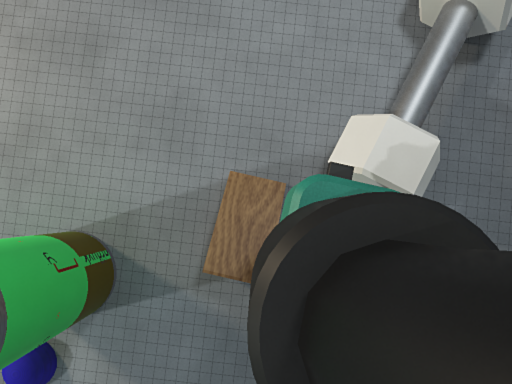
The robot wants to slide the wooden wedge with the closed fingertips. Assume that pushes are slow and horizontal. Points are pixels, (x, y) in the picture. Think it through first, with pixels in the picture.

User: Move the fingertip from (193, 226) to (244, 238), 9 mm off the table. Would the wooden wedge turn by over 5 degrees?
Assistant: Center of mass: (244, 238)
The line of the push goes through the center of mass.
That leaves almost no lever to turn it.
Answer: No.
